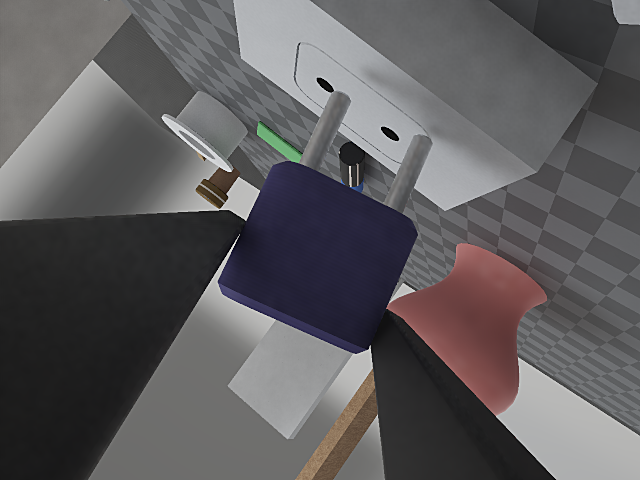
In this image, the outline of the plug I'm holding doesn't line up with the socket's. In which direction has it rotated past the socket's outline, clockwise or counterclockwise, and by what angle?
Clockwise, 6°.
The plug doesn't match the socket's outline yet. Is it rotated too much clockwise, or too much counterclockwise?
It's rotated too much clockwise.
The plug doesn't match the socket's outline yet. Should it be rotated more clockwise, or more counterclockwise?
It should be rotated more counterclockwise.
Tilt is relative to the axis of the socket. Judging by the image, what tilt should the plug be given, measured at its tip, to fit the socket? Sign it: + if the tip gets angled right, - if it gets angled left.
12°
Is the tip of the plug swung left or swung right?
It's swung left.
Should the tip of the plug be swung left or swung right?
It should be swung right.
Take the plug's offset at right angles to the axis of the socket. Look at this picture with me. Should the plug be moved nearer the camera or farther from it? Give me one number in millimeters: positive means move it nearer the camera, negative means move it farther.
-16 mm
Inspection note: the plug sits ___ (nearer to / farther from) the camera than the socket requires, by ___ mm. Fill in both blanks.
Nearer to, 16 mm
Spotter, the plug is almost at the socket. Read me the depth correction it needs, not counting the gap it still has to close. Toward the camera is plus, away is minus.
-16 mm
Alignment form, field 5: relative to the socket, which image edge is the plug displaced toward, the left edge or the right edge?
Right edge
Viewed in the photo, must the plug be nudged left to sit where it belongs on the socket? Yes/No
Yes
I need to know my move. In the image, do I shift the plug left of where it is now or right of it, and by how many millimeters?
Left of it, 6 mm
